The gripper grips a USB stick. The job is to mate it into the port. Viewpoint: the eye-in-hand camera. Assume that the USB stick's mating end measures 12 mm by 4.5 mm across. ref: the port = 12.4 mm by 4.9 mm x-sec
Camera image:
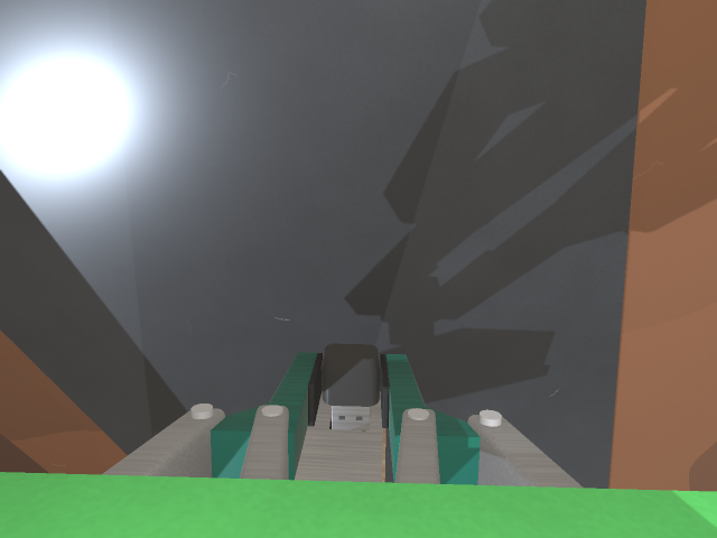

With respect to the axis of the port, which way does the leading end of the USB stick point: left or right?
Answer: left
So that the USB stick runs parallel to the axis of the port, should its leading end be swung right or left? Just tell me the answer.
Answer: right
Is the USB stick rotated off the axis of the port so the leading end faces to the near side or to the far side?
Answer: near side
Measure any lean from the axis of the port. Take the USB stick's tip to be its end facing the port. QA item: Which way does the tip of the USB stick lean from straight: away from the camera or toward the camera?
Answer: The tip leans 8° toward the camera.
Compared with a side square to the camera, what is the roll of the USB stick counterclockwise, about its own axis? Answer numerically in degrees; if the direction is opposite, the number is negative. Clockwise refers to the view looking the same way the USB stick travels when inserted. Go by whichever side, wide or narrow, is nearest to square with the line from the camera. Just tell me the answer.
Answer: -2
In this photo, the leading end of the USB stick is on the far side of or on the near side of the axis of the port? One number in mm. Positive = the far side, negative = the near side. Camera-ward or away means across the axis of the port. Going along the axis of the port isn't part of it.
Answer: -6.2
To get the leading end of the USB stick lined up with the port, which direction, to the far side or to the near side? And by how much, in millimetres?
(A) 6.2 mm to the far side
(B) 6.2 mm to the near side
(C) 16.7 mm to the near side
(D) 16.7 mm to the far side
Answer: A
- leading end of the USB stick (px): (350, 424)
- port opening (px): (348, 423)
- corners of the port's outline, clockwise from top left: (330, 416), (366, 418), (366, 431), (329, 429)
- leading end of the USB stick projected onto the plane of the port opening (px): (351, 440)
